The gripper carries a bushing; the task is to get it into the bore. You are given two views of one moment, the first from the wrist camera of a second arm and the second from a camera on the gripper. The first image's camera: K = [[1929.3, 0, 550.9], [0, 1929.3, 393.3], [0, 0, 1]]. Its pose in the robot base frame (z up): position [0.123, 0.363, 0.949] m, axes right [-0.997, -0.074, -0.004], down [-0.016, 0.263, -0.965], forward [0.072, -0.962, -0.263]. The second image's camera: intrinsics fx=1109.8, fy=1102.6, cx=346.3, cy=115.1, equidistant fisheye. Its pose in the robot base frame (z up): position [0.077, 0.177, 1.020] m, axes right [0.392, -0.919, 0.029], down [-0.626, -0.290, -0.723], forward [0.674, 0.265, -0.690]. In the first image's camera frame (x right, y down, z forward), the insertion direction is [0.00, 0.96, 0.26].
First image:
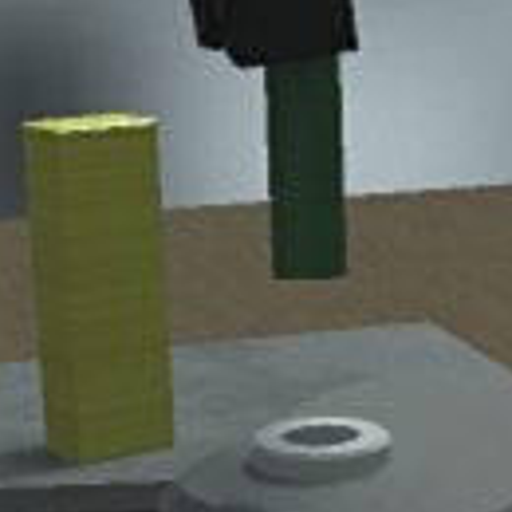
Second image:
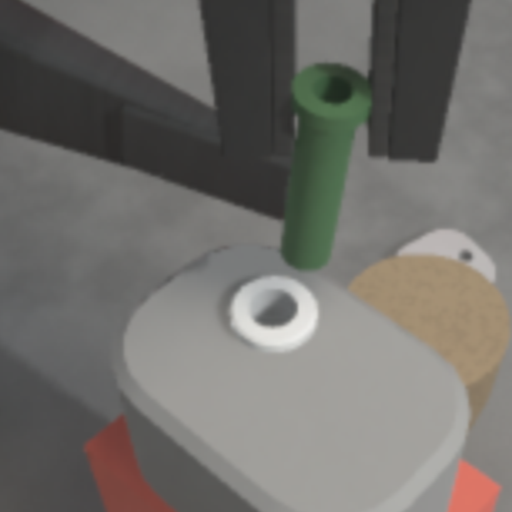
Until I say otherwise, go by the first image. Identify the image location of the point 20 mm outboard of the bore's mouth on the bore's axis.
(312, 189)
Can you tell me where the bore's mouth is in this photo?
(321, 435)
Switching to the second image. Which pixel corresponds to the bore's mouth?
(273, 308)
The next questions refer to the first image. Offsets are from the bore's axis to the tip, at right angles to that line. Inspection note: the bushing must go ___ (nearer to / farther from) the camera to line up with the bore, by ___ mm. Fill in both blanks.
Nearer to, 4.1 mm
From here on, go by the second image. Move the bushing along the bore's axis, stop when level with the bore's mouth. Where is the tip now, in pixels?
(305, 311)
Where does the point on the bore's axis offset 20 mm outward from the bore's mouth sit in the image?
(269, 204)
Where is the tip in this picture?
(305, 251)
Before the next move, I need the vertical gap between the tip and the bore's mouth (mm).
12.3 mm
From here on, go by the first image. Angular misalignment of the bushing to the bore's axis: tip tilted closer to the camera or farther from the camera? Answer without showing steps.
Closer
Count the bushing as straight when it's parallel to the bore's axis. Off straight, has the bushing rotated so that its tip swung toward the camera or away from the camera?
Toward the camera
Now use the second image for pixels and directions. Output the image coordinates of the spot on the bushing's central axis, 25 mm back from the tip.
(330, 102)
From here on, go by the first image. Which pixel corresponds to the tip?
(309, 275)
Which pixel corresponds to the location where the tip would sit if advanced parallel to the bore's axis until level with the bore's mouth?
(315, 421)
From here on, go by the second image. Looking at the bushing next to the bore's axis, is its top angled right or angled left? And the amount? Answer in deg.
Right, 6°
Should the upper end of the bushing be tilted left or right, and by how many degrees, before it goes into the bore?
Left, 6 degrees
